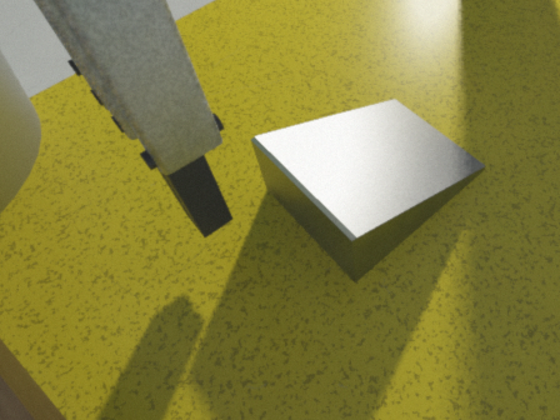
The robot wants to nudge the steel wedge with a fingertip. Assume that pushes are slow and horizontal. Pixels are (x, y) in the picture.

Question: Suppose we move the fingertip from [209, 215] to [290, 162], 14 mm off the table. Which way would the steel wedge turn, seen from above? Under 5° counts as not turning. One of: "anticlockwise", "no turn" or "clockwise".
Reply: clockwise

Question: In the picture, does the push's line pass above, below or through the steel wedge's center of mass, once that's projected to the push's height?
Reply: Above it

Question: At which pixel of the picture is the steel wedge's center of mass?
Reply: [359, 177]

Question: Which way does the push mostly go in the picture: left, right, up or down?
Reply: right
